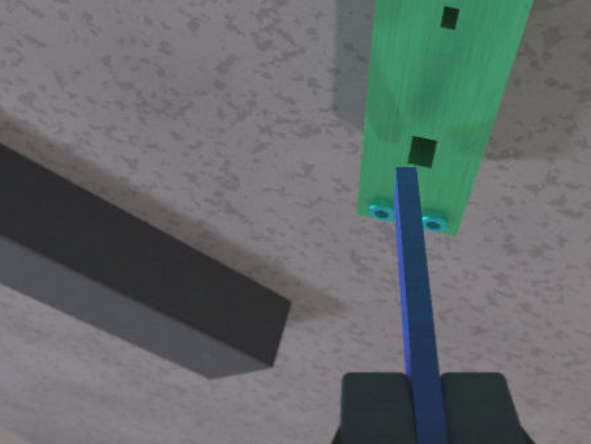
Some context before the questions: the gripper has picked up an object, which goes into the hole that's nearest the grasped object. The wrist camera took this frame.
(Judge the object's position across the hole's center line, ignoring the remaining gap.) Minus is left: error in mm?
-1.7 mm
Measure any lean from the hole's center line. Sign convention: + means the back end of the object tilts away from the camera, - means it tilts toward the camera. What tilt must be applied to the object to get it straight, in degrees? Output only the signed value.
+21.3
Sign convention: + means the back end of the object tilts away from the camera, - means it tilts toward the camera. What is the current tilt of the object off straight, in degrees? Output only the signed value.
-21.3
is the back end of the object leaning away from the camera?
no
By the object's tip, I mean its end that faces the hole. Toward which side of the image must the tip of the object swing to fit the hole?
Right
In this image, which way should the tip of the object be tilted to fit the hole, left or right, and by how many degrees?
Right, 11.0 degrees
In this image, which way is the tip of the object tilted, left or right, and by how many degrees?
Left, 11.0 degrees
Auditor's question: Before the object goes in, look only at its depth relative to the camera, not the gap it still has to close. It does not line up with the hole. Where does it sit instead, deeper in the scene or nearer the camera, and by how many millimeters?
Nearer the camera, 0.8 mm
